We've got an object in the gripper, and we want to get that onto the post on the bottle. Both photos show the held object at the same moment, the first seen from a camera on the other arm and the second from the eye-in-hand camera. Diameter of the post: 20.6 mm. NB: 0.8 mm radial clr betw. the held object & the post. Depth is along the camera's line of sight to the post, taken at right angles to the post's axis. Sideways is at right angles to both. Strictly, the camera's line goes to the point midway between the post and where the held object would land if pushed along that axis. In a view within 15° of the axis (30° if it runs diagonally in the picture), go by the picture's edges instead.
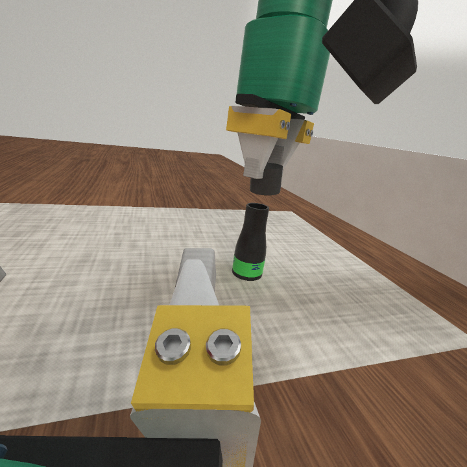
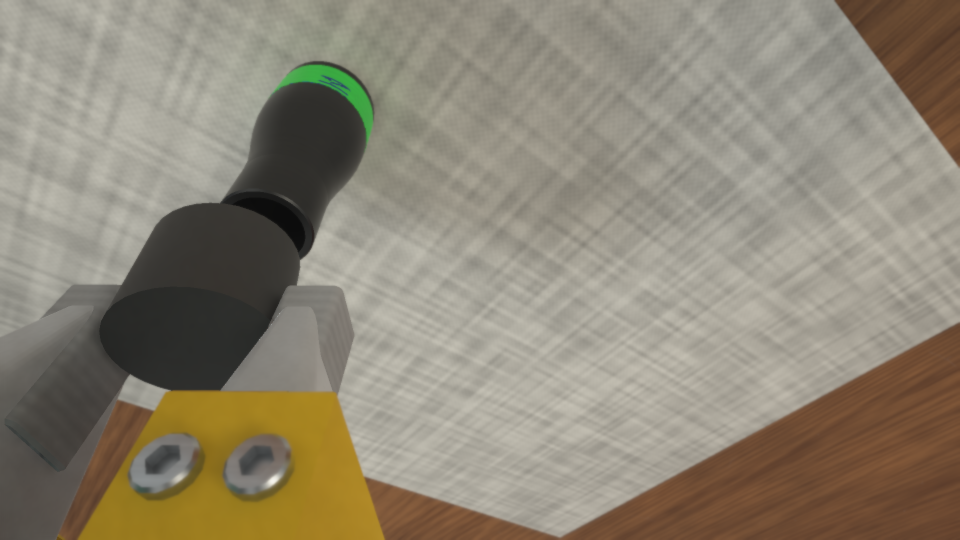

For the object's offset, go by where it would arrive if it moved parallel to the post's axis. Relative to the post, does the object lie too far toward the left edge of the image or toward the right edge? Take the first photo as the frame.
It lies too far toward the right edge.
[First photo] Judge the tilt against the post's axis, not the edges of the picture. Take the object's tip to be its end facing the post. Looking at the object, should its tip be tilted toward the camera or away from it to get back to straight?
toward
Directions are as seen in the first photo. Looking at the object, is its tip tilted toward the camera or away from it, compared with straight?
away
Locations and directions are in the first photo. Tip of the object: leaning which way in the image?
Right
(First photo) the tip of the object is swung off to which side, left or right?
right
